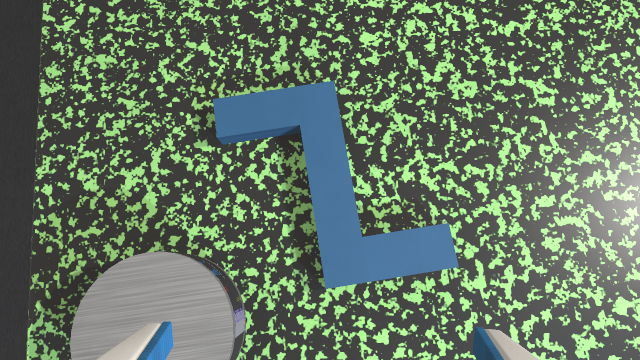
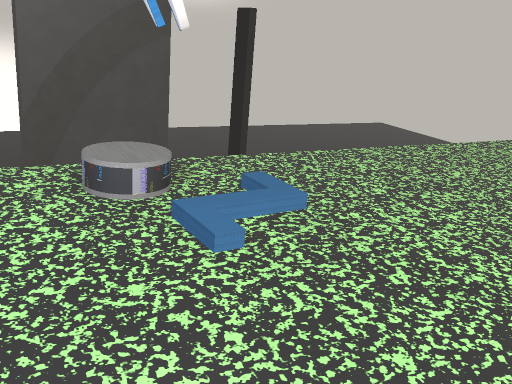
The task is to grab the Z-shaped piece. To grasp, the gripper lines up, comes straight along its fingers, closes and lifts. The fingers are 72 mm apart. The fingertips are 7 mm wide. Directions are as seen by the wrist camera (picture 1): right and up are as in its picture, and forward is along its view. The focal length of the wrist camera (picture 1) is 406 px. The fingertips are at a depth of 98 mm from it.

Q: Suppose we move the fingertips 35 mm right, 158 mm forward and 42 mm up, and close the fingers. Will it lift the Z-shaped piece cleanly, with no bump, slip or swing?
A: No.

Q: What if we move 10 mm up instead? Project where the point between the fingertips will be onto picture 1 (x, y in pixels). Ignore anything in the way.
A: (322, 296)

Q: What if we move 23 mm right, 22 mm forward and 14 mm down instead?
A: (398, 355)

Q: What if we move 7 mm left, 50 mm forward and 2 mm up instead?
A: (303, 276)
